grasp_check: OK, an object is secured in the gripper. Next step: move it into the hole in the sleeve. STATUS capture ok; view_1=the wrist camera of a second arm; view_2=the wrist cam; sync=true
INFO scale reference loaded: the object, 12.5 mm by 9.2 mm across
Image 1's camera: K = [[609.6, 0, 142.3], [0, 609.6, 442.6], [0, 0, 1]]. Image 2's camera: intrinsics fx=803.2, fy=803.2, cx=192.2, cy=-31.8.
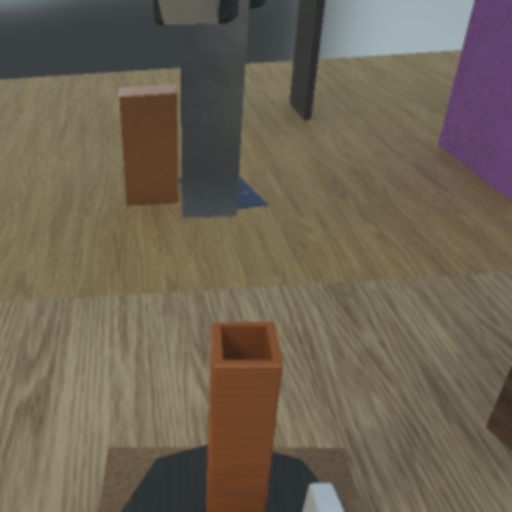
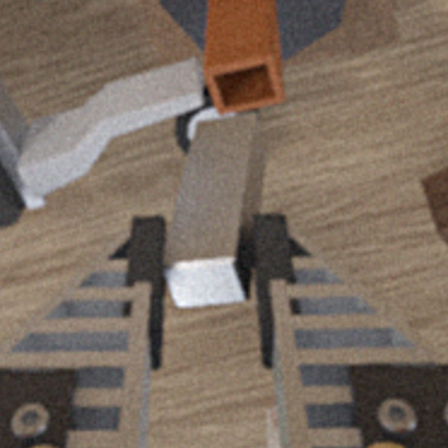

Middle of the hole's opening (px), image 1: (245,342)
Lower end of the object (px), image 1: (208,201)
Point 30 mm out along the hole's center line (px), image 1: (256,196)
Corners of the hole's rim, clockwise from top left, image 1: (220,326), (266,325), (272,360), (222,360)
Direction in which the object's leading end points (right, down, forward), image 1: [0.06, 0.66, 0.74]
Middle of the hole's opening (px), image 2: (244,86)
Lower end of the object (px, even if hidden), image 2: (232,132)
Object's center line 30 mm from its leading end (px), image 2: (212,241)
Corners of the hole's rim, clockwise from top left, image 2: (212,75), (266,63), (276,97), (223,108)
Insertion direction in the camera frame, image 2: [0.05, -0.41, 0.91]
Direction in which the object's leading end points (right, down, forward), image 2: [0.16, -0.44, 0.89]
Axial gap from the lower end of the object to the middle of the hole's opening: 29.6 mm
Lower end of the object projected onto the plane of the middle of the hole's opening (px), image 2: (233,58)
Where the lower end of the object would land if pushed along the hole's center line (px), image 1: (205,344)

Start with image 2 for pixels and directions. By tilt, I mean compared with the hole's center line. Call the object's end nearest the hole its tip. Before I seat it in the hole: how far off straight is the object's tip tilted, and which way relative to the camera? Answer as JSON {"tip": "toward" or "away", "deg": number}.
{"tip": "toward", "deg": 2}

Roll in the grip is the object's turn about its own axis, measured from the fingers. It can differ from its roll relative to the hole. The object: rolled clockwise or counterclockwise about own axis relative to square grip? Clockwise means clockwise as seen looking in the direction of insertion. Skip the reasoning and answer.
Counterclockwise

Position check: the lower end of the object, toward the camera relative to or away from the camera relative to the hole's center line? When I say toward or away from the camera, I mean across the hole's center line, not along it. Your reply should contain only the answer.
Toward

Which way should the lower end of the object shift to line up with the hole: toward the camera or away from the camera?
Away

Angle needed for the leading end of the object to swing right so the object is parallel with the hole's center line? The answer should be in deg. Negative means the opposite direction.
-6

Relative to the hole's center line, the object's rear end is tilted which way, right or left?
Left

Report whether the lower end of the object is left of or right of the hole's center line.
Left

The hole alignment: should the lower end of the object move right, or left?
Right

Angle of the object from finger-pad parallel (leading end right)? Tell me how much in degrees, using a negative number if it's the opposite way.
9

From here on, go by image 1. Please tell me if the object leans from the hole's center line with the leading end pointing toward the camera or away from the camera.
Away
